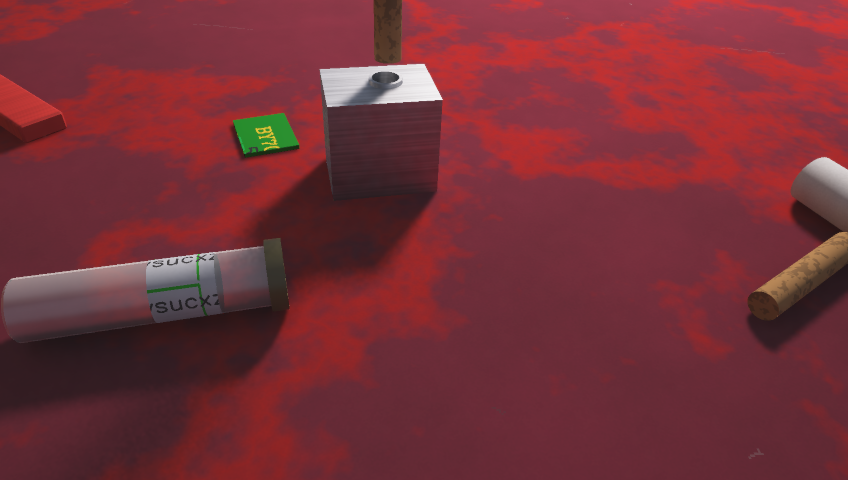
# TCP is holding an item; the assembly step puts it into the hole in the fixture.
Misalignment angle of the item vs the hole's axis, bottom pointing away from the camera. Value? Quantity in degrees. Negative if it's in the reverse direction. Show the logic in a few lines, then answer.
Bottom at [387, 58]
20 mm back along its center line: [387, 4]
If it were straight, that would be at [387, 5]
The difference has a component of 0.7 px away from the camera
At about 0.93 px/mm, that's 0.7 / 0.93 = 0.8 mm
Its top leans asin(0.8 / 20) = 2° that way, so its bottom points toward the camera
Answer: -2
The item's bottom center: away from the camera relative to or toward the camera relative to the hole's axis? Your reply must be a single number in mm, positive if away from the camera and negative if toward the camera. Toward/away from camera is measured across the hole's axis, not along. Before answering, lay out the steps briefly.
Bottom at [387, 58], hole at [385, 77]
Gap along the axis ≈ 6.3 mm
Pushed straight in, it lands at [387, 74]
Its miss has a component of 3.1 px away from the camera
Scale that way ≈ 1.1 px/mm
Offset = 3.1 / 1.1 = 2.8 mm
Answer: 2.8
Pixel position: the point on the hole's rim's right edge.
[399, 77]
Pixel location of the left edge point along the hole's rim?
[371, 77]
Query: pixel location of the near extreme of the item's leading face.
[387, 63]
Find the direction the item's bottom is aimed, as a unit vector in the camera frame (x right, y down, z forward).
[-0.04, 0.80, 0.60]
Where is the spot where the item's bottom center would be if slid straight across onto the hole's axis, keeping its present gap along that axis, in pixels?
[385, 61]
